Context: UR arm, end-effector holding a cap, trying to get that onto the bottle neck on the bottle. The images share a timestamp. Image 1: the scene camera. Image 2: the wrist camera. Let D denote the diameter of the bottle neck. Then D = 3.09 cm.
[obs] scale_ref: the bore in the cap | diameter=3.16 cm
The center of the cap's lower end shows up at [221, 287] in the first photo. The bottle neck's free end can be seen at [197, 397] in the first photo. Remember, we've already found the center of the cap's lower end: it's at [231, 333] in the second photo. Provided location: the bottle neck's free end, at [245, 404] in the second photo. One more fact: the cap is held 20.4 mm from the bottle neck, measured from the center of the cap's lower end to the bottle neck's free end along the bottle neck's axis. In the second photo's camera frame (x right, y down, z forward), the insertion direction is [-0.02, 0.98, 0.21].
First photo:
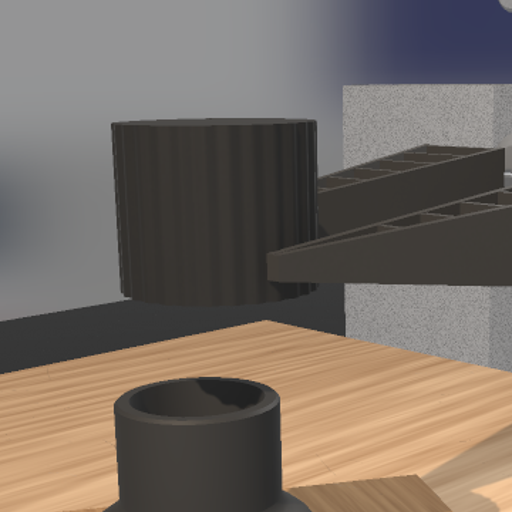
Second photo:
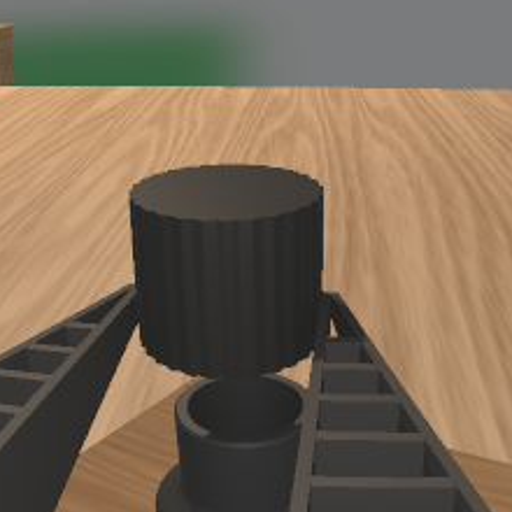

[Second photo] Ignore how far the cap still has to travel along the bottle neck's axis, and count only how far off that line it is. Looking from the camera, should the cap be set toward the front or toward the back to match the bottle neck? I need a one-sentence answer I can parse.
It should be set toward the back.
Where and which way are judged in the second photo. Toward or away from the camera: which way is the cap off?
Toward the camera
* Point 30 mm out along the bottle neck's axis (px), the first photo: [190, 238]
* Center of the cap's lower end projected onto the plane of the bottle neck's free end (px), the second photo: [235, 417]
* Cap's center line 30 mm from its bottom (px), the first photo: [214, 122]
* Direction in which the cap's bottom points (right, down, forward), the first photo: [0.01, 0.97, 0.23]
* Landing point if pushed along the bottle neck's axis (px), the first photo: [224, 393]
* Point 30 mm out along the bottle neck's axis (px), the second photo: [239, 279]
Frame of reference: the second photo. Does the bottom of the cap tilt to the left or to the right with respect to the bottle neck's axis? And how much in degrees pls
0°
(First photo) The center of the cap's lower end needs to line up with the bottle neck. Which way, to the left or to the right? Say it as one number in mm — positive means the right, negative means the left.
-5
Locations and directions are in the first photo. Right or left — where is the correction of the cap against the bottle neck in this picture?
Left
